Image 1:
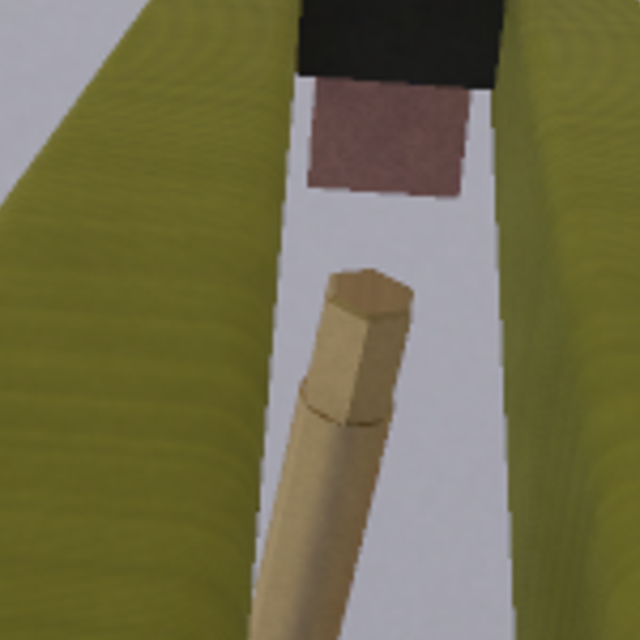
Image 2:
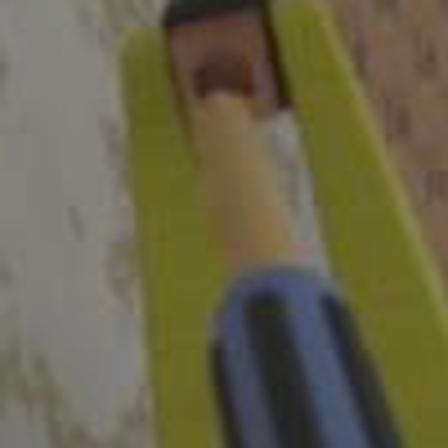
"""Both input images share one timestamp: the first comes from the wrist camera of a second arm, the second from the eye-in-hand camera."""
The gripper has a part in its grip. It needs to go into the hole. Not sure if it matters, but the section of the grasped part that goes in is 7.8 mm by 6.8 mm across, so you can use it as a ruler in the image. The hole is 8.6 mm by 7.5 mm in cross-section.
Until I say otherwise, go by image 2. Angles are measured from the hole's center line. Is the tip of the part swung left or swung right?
It's swung left.
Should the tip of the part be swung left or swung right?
It should be swung right.
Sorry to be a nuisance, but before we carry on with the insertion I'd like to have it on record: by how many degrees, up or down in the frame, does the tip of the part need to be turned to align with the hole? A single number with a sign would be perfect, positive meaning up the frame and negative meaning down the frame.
-4°
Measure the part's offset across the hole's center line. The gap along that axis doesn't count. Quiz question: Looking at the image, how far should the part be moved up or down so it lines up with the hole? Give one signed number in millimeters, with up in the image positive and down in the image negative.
+2 mm
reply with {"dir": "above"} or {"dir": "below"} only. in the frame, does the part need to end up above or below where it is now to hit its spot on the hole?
{"dir": "above"}
